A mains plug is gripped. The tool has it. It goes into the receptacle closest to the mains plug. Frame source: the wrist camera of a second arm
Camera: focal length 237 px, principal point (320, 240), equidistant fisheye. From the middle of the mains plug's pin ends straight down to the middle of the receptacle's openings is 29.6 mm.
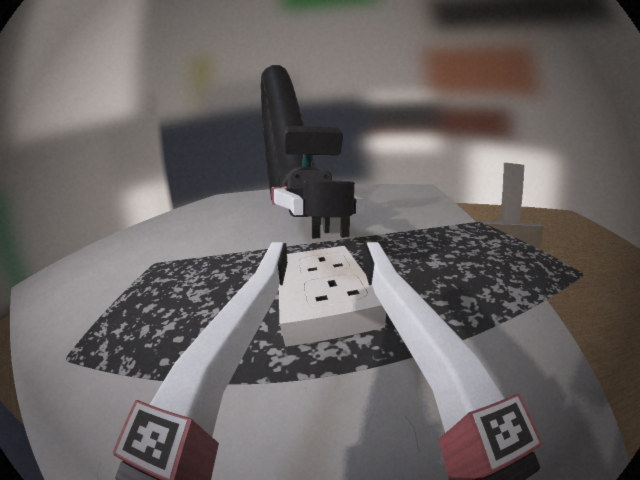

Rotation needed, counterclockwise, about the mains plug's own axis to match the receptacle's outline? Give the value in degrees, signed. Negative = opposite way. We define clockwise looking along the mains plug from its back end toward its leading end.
0
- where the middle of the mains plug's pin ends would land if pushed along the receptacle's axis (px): (330, 267)
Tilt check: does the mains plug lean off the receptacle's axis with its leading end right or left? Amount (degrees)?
6° left
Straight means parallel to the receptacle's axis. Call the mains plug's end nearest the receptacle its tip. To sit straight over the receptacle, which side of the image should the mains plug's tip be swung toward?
Right
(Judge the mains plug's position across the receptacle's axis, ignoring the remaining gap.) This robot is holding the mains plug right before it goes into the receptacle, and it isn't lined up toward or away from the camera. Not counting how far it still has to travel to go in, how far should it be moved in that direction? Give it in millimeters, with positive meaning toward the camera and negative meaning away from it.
-11.3 mm
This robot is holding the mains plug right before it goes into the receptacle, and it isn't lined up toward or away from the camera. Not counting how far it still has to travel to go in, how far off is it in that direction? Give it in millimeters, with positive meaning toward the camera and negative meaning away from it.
+11.3 mm
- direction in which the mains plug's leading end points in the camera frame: [-0.01, 0.96, 0.27]
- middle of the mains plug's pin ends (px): (328, 234)
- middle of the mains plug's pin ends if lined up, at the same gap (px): (320, 230)
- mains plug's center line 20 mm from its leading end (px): (328, 209)
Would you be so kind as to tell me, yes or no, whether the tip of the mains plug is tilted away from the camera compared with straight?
No
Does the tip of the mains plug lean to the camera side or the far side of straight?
It leans to the camera side, by 4°.
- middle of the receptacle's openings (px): (323, 262)
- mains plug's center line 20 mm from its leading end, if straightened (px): (325, 209)
